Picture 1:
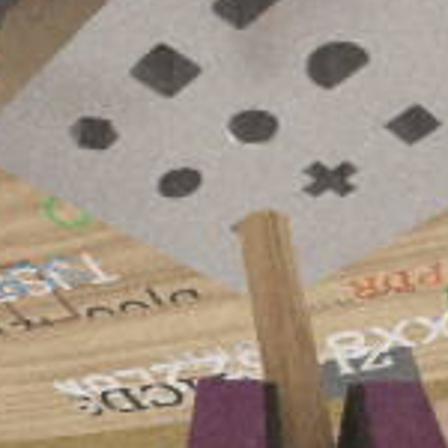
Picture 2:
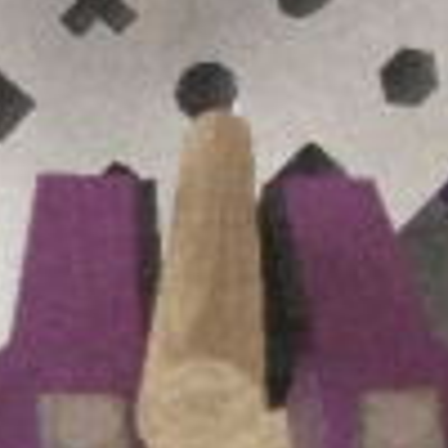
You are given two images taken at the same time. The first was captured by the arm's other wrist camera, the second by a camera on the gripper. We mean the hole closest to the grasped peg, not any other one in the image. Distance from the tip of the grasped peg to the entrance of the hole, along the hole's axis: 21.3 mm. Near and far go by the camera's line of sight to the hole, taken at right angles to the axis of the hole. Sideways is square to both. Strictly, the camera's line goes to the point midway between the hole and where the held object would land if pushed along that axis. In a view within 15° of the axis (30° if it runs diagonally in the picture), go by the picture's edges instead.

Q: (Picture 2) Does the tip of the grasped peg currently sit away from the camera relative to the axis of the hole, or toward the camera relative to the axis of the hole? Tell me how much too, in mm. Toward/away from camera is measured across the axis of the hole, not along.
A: Toward, 1.0 mm
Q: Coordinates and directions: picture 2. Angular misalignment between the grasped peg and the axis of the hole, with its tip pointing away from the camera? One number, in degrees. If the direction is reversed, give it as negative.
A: 9
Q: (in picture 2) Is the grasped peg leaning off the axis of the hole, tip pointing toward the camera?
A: No
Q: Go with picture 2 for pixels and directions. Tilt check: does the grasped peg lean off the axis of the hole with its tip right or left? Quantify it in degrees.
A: Right, 6°
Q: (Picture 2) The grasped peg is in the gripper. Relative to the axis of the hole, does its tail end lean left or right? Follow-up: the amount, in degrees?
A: Left, 6°
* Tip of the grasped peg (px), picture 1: [263, 224]
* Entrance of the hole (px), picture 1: [253, 128]
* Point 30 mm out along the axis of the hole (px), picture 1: [256, 265]
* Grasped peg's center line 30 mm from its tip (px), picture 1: [295, 394]
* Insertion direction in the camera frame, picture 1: [0.04, -0.75, 0.66]
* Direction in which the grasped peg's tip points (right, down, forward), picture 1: [-0.11, -0.81, 0.57]
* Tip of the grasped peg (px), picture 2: [218, 144]
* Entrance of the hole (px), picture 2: [207, 93]
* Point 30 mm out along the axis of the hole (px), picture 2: [239, 173]
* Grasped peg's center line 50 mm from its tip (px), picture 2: [210, 286]
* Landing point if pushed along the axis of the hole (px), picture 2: [198, 90]
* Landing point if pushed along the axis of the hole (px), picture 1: [260, 130]
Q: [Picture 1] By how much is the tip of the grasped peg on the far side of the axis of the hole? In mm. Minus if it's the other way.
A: 0.6
